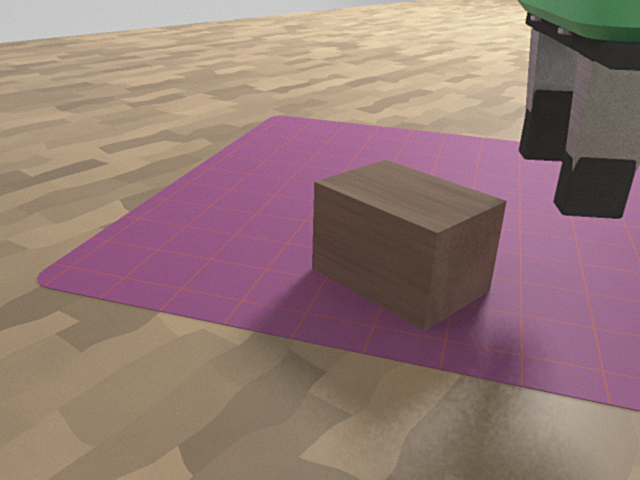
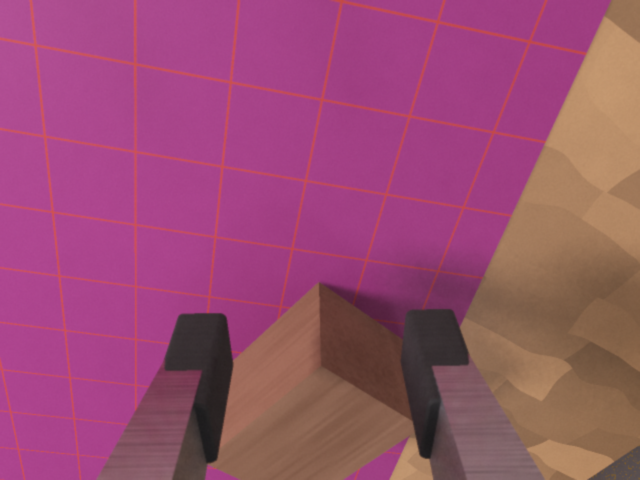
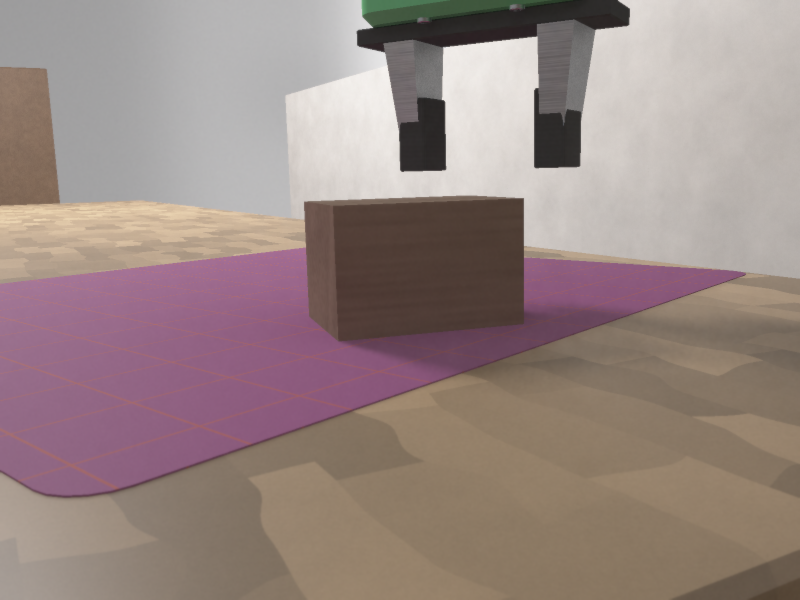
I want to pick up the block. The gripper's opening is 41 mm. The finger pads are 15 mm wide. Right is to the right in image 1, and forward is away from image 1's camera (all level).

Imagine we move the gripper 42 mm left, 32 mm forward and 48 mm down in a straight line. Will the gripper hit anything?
Yes.
